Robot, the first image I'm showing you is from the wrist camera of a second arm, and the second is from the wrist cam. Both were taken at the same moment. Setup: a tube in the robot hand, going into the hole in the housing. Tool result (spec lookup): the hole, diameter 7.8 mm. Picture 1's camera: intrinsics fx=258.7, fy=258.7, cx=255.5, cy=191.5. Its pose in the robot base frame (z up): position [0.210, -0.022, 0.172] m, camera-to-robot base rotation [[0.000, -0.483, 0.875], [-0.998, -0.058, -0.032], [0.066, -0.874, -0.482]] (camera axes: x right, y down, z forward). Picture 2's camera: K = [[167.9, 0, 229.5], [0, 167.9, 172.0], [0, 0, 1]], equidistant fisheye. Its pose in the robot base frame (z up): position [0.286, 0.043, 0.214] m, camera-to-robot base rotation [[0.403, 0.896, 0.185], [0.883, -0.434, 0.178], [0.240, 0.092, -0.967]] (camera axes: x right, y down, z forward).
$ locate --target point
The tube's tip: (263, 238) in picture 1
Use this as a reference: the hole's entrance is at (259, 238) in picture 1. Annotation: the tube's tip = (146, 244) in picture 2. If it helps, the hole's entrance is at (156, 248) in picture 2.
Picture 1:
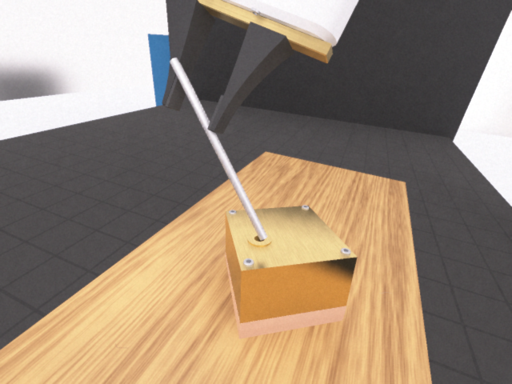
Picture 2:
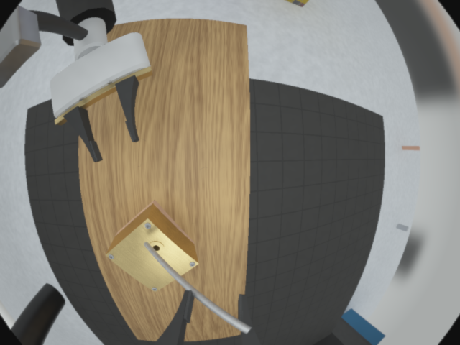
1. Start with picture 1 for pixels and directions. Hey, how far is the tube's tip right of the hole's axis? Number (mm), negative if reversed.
+3
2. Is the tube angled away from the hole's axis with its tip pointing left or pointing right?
right
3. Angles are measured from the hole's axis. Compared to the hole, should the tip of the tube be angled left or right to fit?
Left.
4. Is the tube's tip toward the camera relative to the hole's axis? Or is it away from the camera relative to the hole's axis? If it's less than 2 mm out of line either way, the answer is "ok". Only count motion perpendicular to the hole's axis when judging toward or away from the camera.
toward
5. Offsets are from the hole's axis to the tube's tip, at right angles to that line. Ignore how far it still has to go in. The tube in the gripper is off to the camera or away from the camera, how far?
To the camera, 14 mm.
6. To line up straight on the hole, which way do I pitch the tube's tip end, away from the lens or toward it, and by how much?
Away from the lens, 14°
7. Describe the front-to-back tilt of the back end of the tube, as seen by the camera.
Leaning away from the camera
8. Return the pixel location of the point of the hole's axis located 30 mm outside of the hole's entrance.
(261, 199)
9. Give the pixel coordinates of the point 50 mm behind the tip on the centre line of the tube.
(228, 168)
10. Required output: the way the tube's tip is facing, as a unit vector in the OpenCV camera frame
[0.44, 0.89, 0.12]
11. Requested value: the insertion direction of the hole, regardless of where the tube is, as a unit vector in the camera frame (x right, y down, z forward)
[-0.04, 0.92, 0.38]
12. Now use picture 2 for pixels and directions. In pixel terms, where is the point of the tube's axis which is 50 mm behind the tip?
(173, 273)
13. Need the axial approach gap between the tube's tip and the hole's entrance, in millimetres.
9 mm
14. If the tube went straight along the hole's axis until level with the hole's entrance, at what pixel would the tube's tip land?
(147, 238)
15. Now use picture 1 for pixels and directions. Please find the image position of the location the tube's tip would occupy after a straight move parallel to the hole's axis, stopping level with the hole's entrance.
(263, 250)
